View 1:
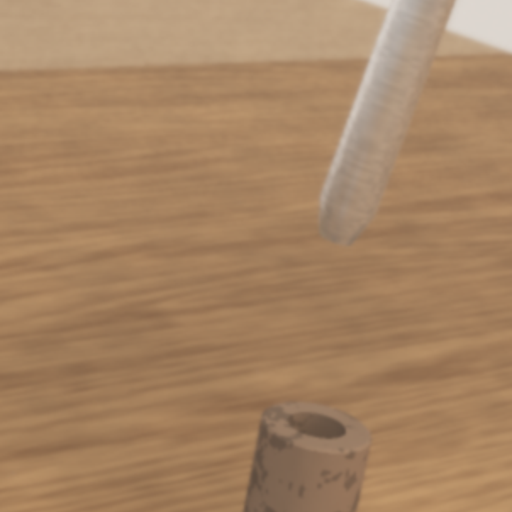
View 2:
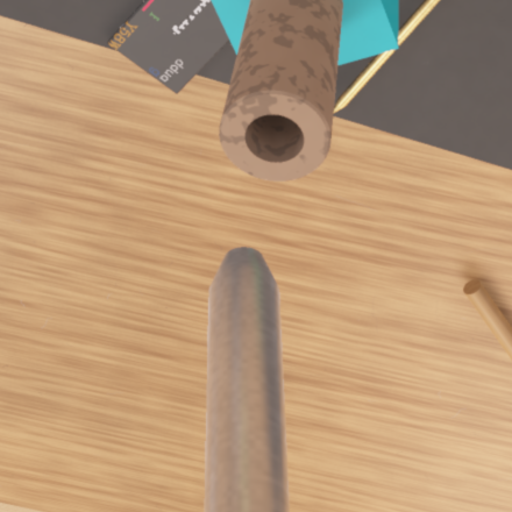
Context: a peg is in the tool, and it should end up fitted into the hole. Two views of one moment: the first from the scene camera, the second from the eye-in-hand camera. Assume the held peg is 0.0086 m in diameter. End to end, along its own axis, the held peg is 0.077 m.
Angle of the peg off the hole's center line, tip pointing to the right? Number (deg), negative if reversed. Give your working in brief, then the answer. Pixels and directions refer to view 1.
Tip at (335, 238)
30 mm back along its center line: (406, 47)
If it were straight, that would be at (374, 41)
The difference has a component of 32.7 px to the right
At about 7.09 px/mm, that's 32.7 / 7.09 = 4.6 mm
Its tail end leans asin(4.6 / 30) = 9° that way, so its tip points to the left
So: -9
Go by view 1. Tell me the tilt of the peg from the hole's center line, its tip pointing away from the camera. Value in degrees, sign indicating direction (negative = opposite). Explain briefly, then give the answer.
If it were straight, the peg would be seen about 72° from end-on
It's seen about 76° from end-on
Its tail end leans 76 - 72 = 4° further from the camera, so its tip points nearer to the camera
So: -4
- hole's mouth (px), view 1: (316, 425)
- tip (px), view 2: (243, 260)
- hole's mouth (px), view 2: (274, 138)
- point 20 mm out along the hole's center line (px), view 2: (259, 227)
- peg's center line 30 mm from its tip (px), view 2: (246, 483)
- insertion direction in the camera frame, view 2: [0.12, -0.57, 0.81]
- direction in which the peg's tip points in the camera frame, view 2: [-0.01, -0.66, 0.75]
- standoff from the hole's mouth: 29.3 mm
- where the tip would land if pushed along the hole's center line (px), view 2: (267, 124)
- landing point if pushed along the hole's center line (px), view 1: (299, 420)
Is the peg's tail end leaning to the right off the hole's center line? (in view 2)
yes
